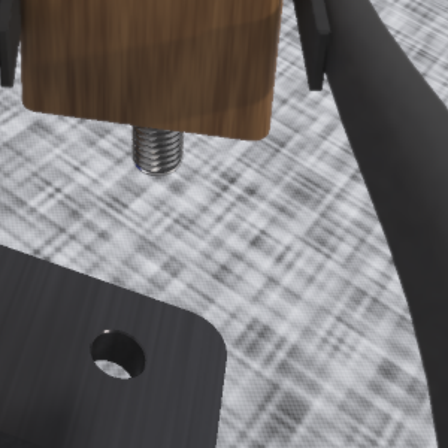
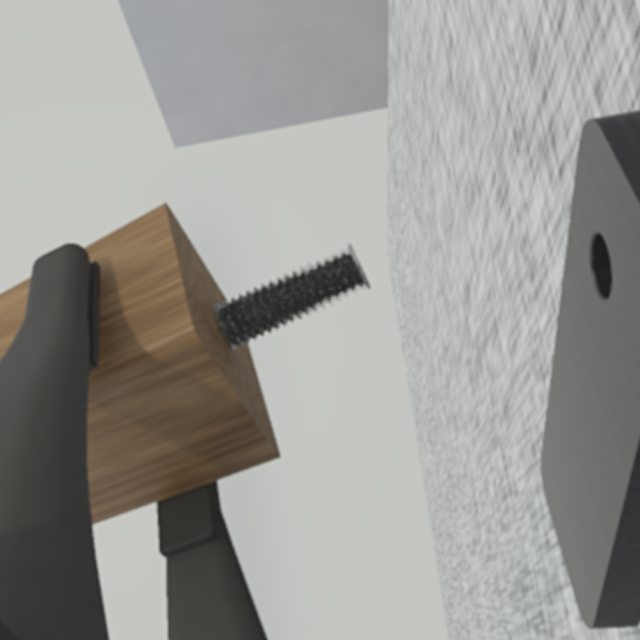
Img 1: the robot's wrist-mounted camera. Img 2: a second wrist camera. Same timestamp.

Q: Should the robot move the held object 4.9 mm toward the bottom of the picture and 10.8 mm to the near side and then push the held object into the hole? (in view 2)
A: No. Tilt the held object's rear end 17° toward the top of the picture and 2° to the near side, pivoting on its tip. Then make that move, and guide it straight in.
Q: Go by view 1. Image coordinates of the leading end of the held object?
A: [157, 158]
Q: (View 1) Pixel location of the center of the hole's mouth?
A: [118, 353]
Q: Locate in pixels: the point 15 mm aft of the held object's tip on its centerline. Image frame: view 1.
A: [159, 86]
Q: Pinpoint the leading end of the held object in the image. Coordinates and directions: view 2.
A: [361, 265]
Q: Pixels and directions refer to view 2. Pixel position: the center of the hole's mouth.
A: [600, 266]
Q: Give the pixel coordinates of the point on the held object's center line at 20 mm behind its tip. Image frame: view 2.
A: [240, 320]
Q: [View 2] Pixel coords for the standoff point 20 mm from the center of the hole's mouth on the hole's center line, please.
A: [439, 288]
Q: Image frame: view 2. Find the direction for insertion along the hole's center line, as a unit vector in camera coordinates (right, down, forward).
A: [0.96, -0.13, -0.26]
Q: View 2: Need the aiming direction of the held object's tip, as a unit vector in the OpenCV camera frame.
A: [0.87, -0.40, -0.29]
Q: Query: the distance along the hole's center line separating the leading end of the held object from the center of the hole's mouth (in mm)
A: 29.3
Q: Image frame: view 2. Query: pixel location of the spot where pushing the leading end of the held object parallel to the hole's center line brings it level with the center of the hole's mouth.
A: [574, 234]
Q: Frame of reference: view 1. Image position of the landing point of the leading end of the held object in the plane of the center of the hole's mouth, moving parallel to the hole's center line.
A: [108, 294]
